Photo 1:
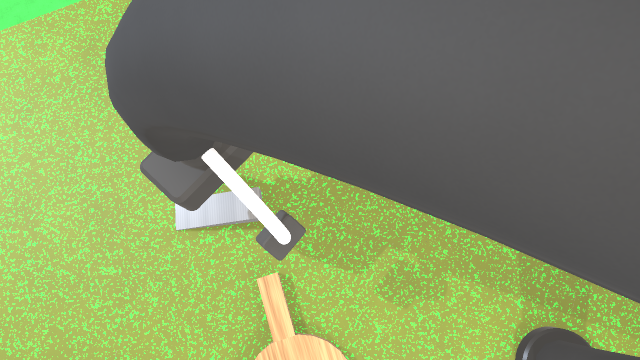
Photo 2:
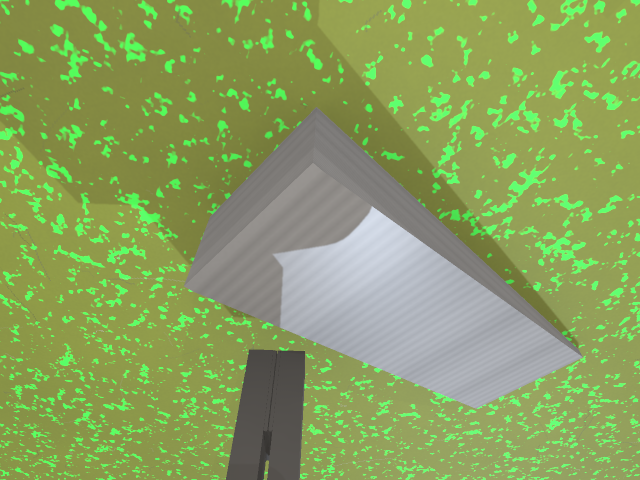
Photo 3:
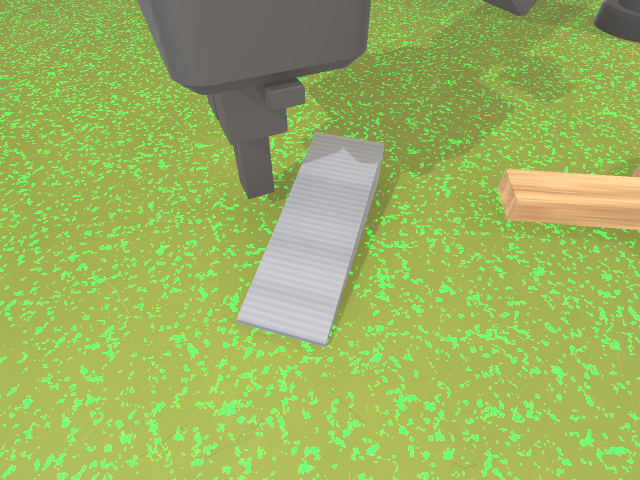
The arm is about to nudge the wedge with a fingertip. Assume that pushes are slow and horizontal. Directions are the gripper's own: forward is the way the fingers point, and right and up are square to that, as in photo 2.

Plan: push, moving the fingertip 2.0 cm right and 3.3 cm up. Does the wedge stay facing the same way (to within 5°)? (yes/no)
no

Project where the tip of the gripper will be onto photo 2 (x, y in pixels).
[358, 279]

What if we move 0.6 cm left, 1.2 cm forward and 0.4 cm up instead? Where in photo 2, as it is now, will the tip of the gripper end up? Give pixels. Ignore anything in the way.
[260, 325]

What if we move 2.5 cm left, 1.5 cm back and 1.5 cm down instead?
[184, 442]

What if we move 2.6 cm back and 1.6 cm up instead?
[264, 419]
